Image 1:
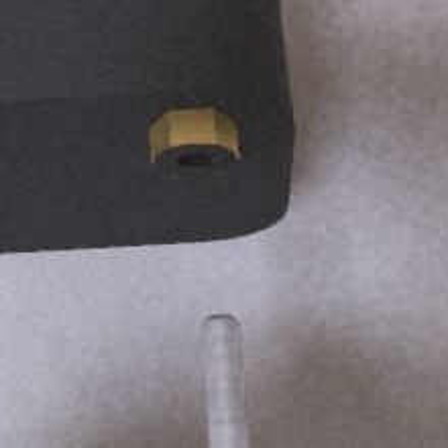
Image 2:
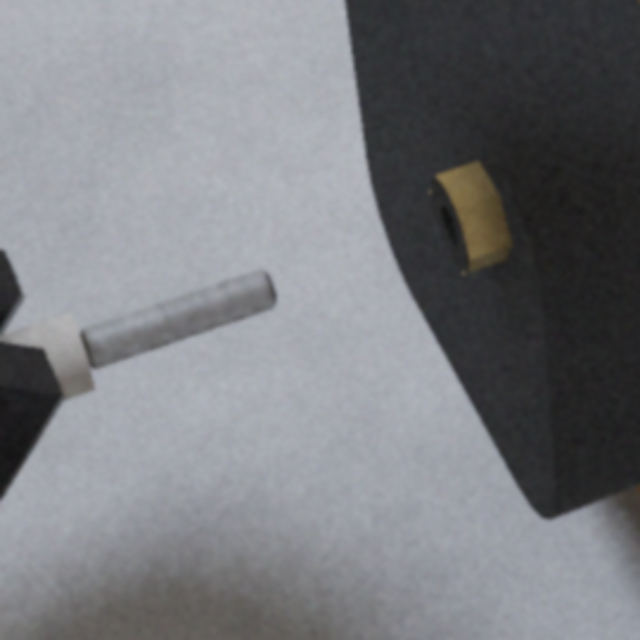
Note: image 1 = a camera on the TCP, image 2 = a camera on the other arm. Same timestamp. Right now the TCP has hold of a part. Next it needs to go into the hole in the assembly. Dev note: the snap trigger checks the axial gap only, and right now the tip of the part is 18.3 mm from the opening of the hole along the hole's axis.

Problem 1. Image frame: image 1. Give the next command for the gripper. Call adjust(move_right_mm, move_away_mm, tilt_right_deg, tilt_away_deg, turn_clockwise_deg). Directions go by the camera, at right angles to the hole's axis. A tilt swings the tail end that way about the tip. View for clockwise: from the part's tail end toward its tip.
adjust(-1.7, 1.5, 0, 0, 0)
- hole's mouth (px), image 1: (194, 160)
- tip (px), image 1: (220, 318)
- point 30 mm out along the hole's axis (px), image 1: (212, 445)
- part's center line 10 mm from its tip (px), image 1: (227, 422)
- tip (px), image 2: (272, 286)
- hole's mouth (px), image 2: (449, 225)
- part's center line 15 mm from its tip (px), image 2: (114, 340)
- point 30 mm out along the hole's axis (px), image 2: (147, 327)
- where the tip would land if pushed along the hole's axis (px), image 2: (455, 225)
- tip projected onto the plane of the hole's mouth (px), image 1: (208, 154)

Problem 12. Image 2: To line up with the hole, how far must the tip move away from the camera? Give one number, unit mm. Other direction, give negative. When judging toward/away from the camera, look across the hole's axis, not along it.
2

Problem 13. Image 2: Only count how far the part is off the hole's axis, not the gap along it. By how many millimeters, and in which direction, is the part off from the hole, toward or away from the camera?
2 mm toward the camera
